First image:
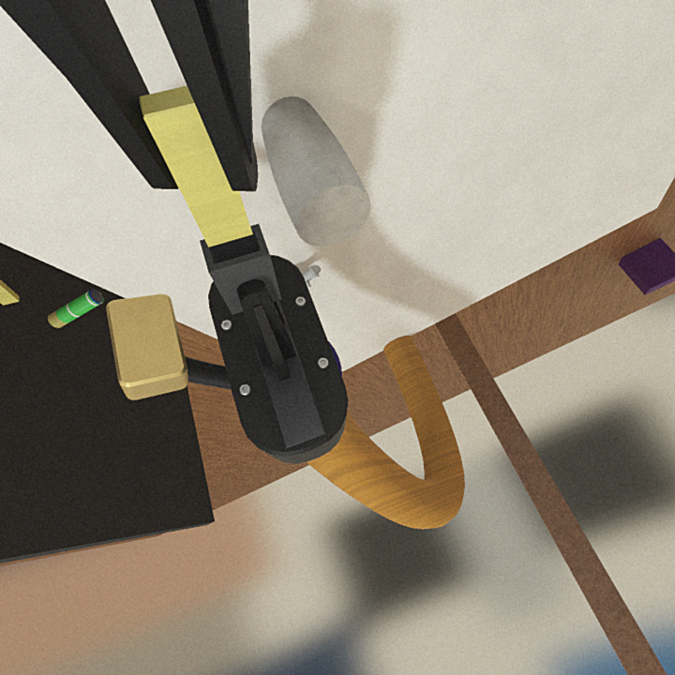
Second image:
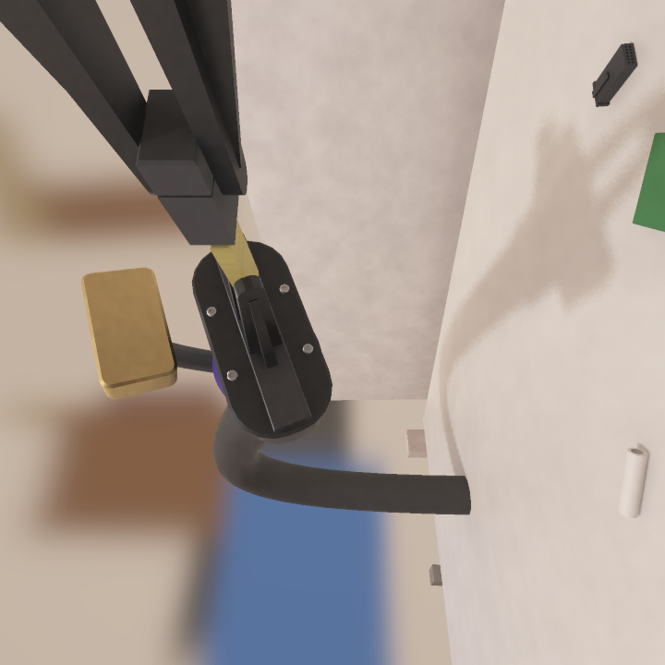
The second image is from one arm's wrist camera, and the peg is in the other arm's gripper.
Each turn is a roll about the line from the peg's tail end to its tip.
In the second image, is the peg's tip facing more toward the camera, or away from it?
Toward
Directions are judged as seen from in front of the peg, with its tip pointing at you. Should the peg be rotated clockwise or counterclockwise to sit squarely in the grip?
Counterclockwise
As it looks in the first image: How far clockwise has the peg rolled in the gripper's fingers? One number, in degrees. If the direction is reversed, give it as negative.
-21
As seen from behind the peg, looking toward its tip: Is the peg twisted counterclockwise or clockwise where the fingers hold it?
Counterclockwise
